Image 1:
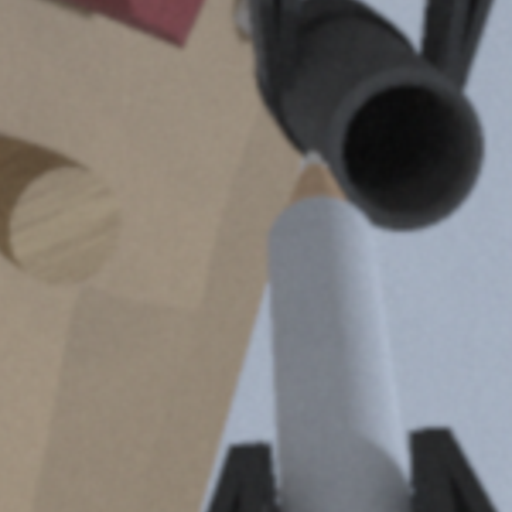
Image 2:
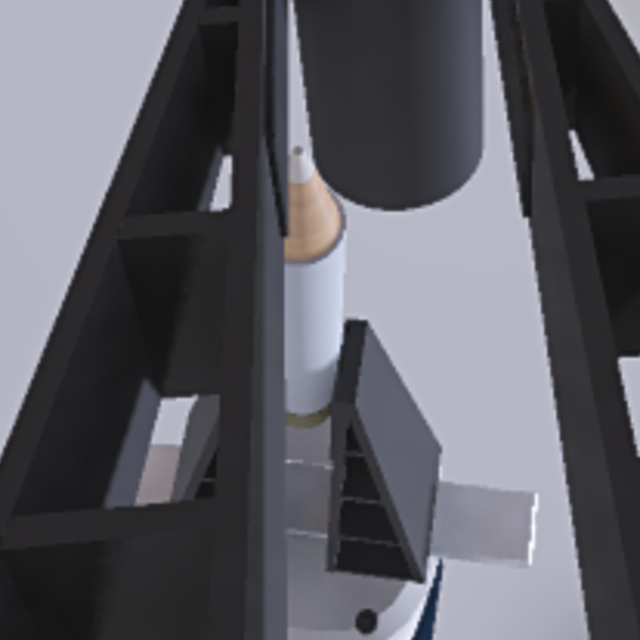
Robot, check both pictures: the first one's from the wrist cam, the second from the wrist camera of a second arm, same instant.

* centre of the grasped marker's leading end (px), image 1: [312, 155]
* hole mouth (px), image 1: [405, 151]
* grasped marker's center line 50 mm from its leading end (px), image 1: [334, 388]
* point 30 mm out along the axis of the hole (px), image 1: [459, 208]
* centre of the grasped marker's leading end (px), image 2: [297, 150]
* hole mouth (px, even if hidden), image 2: [398, 143]
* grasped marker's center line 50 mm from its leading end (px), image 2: [301, 297]
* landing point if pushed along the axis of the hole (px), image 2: [296, 143]
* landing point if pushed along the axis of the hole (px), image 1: [310, 153]
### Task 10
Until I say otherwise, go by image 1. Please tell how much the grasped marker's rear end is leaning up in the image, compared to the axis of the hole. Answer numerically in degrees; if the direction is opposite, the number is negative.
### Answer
-15
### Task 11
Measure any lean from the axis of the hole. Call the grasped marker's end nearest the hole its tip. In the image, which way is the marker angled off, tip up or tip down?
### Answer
Tip up
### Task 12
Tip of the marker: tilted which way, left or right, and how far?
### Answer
6° to the right
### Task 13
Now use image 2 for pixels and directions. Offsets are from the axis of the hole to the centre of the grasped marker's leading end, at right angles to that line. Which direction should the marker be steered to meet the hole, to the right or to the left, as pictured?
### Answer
It should be steered to the right.
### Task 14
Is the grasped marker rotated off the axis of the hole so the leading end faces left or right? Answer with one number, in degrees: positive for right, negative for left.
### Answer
4
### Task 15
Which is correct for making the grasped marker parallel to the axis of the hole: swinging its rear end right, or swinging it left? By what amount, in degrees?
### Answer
right, 4°
